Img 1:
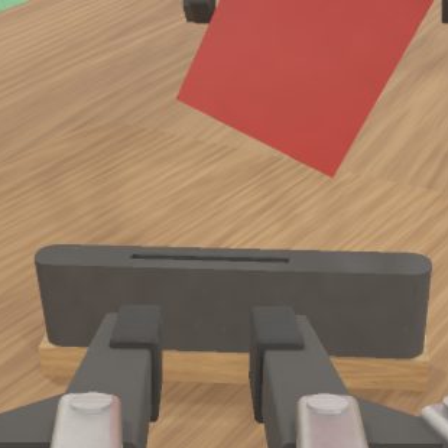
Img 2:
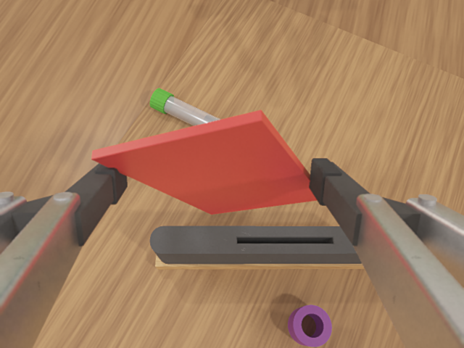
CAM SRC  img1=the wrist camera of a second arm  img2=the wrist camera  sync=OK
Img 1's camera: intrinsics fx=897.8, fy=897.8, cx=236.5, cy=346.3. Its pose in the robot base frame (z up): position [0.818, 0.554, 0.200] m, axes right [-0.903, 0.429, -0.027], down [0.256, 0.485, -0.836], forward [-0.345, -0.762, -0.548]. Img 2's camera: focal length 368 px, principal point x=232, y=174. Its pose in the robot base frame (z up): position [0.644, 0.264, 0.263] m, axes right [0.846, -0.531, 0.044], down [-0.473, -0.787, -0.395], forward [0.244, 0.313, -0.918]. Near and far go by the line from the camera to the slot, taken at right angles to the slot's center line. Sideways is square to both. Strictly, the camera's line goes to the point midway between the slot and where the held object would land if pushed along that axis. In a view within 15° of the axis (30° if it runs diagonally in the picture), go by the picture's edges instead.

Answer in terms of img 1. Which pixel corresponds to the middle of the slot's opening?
x=209, y=257
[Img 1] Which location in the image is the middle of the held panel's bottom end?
x=255, y=137
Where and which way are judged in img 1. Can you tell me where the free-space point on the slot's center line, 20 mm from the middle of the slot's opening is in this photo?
x=206, y=207
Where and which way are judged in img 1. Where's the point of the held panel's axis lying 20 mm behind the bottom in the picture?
x=283, y=82
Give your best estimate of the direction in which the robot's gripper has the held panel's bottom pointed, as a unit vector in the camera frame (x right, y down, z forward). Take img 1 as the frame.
[-0.43, 0.76, 0.49]
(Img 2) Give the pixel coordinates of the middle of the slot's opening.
x=285, y=240
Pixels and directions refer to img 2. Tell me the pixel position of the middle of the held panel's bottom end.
x=264, y=204
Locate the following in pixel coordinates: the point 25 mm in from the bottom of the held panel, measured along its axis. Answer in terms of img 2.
x=244, y=190
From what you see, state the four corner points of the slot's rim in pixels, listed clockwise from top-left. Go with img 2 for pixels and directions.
x=236, y=237, x=333, y=237, x=333, y=243, x=237, y=243
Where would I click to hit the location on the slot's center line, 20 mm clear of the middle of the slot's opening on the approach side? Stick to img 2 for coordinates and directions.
x=292, y=231
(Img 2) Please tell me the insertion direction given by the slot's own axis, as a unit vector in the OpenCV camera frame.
[-0.04, 0.39, 0.92]
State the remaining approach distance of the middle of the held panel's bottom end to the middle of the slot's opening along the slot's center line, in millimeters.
47.9 mm
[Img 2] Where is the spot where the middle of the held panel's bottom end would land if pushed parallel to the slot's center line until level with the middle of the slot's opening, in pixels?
x=254, y=229
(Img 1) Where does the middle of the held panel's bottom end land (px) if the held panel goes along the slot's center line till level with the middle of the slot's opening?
x=257, y=267
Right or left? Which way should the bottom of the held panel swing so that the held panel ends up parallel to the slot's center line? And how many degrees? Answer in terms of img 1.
27° right
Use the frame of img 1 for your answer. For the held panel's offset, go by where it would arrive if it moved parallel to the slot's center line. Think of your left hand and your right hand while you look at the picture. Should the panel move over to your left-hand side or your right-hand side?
It should move over to the left-hand side.
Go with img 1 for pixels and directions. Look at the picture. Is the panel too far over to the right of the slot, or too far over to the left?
right
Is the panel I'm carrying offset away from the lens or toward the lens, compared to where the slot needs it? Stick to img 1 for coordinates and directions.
It's offset toward the lens.
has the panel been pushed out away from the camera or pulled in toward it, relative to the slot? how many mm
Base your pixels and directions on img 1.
pulled in toward the camera, 8.5 mm
